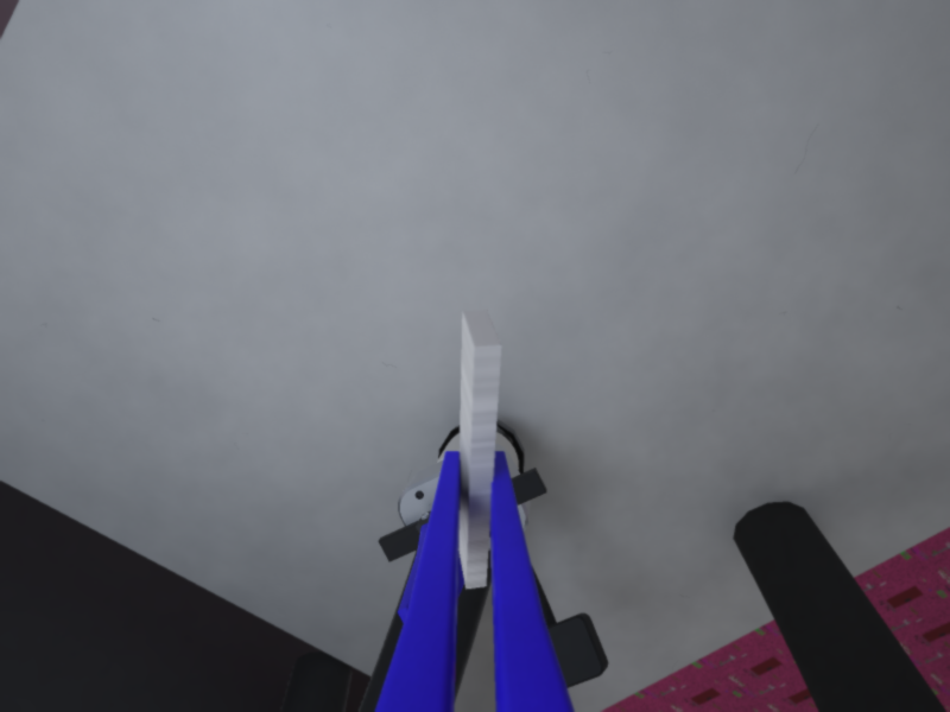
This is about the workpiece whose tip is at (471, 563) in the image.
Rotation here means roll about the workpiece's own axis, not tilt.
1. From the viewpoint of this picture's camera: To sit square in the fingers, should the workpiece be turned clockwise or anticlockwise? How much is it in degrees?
9.8° clockwise

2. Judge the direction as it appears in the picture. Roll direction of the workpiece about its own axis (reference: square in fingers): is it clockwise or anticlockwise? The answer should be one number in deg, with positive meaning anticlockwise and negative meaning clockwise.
9.8

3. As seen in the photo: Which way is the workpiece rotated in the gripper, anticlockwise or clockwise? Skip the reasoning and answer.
anticlockwise

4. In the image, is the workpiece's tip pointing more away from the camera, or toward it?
away
